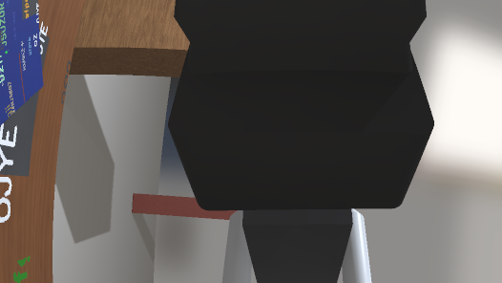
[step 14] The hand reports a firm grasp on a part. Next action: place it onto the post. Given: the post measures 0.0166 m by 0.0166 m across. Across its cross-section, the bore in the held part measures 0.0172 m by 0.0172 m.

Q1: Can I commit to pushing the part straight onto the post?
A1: Yes. It's lined up and straight, so slide it straight on.
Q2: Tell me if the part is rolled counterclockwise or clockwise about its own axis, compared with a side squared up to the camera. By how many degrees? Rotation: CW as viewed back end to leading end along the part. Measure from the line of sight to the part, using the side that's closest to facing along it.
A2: Counterclockwise, 1 degree
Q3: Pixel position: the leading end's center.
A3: [299, 130]
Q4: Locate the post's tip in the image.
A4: [296, 178]
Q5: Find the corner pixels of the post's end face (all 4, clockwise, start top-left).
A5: [247, 140], [344, 139], [352, 223], [242, 225]
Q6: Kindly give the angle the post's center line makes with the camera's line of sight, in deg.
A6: 35 degrees
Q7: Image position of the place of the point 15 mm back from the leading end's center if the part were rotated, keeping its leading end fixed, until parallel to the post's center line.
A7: [299, 39]
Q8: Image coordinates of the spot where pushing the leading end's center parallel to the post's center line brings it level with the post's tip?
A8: [298, 178]
